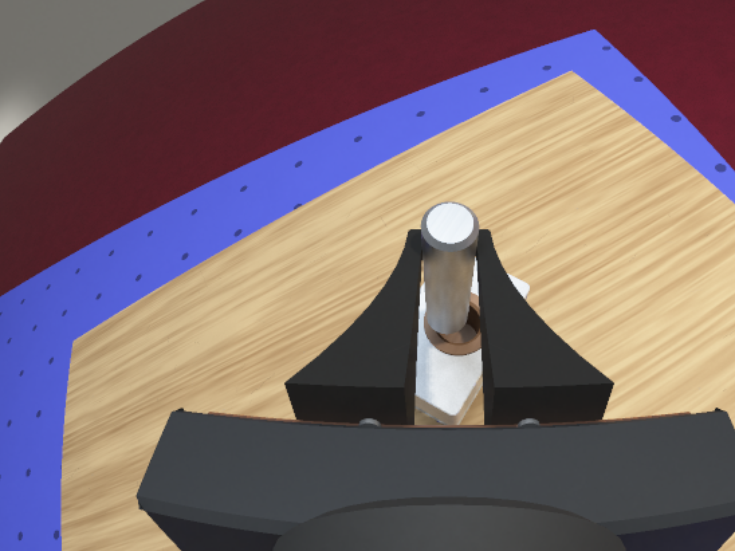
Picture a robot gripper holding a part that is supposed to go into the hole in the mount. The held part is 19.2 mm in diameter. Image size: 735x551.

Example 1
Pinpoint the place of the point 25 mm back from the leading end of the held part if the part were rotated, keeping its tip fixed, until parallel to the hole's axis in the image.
[446, 294]

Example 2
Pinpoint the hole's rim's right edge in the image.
[480, 321]

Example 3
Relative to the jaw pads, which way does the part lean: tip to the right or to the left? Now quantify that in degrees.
1° left

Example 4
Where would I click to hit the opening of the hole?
[458, 321]

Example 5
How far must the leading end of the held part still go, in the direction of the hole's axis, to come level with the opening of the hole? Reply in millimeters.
8.3 mm

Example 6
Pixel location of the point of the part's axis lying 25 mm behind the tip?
[447, 294]

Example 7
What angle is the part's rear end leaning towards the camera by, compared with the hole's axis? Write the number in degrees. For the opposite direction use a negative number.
0

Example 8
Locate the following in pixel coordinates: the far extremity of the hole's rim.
[458, 301]

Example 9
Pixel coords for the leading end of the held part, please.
[447, 316]

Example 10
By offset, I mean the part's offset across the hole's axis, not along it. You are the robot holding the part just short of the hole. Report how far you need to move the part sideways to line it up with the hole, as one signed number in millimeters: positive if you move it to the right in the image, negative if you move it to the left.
+5.5 mm

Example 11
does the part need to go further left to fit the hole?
no

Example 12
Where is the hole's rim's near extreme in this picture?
[458, 342]

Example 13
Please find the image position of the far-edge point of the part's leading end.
[447, 301]

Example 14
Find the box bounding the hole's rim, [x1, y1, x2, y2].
[436, 301, 480, 342]

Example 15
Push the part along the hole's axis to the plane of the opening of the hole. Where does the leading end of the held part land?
[447, 322]

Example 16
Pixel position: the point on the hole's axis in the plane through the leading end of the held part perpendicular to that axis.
[458, 315]

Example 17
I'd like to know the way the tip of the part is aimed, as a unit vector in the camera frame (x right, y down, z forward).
[-0.02, 0.50, 0.86]

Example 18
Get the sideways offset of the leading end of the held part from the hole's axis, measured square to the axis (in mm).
5.5

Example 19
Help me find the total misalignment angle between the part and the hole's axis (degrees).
1
